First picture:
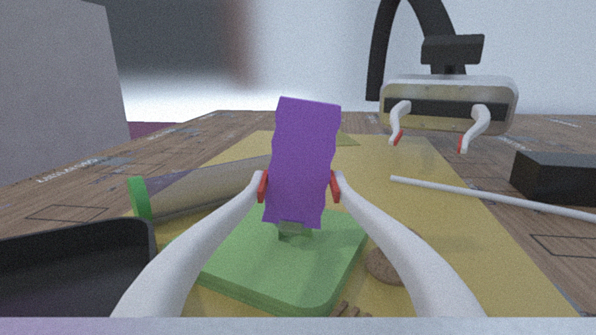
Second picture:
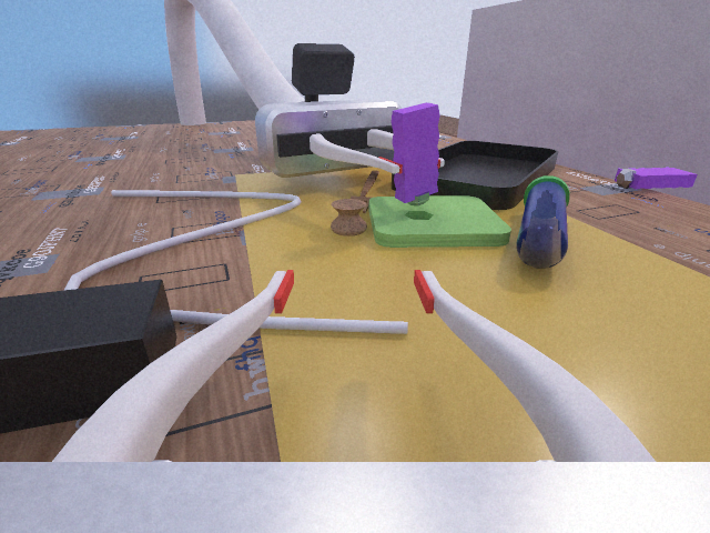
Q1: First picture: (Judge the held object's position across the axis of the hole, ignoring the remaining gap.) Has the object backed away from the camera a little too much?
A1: No

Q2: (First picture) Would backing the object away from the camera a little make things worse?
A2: No

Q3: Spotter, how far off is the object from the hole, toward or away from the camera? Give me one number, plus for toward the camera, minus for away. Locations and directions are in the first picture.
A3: +7.8 mm

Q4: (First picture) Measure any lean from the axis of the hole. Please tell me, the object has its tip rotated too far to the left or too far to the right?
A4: Too far to the left.

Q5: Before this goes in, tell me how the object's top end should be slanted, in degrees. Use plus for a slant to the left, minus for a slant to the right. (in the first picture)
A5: +8.8°

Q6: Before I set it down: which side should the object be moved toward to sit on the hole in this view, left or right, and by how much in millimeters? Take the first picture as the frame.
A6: Right, 3.3 millimeters

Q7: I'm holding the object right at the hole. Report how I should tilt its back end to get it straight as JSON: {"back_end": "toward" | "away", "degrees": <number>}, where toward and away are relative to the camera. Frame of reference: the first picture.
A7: {"back_end": "toward", "degrees": 3.0}

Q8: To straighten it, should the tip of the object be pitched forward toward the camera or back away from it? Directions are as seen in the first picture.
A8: The tip should be pitched back away from the camera.

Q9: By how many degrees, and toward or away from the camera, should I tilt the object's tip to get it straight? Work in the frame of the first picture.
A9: 3.0 degrees, away from the camera.
